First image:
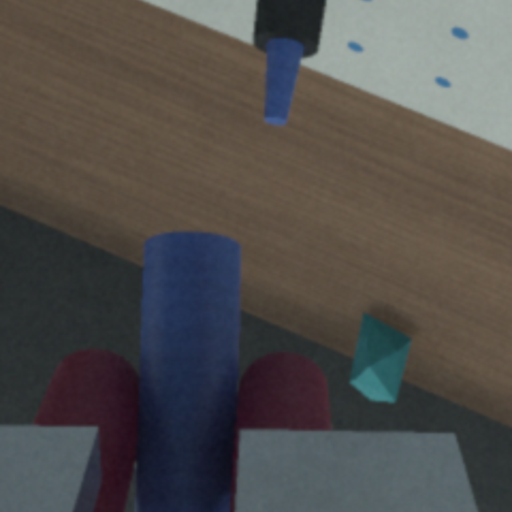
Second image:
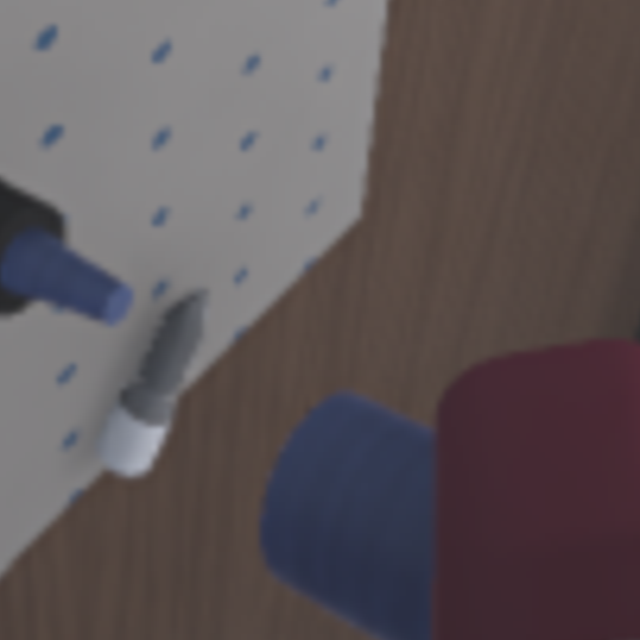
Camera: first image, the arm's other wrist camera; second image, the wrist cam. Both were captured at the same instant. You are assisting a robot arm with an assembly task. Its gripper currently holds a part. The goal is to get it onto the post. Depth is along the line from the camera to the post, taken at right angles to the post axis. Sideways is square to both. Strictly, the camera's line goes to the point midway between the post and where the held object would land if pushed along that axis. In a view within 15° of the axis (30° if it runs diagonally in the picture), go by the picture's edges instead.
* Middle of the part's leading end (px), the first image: [193, 244]
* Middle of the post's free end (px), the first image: [275, 121]
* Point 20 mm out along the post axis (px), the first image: [254, 276]
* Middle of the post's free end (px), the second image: [118, 305]
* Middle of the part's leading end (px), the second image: [319, 484]
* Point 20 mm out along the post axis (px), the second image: [340, 413]
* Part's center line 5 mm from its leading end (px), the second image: [374, 514]
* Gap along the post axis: 17 mm
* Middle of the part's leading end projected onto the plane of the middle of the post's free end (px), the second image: [136, 388]
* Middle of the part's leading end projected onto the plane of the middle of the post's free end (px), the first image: [211, 111]
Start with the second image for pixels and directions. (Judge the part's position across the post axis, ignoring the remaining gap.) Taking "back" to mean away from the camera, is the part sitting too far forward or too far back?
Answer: too far back
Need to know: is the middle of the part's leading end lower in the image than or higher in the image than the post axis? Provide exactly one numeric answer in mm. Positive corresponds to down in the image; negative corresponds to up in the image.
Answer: +4
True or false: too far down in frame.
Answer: True
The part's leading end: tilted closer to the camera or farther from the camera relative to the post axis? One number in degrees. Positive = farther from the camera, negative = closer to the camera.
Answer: +7.5
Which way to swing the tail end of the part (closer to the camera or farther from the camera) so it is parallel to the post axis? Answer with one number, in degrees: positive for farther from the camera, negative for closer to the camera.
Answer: +7.5
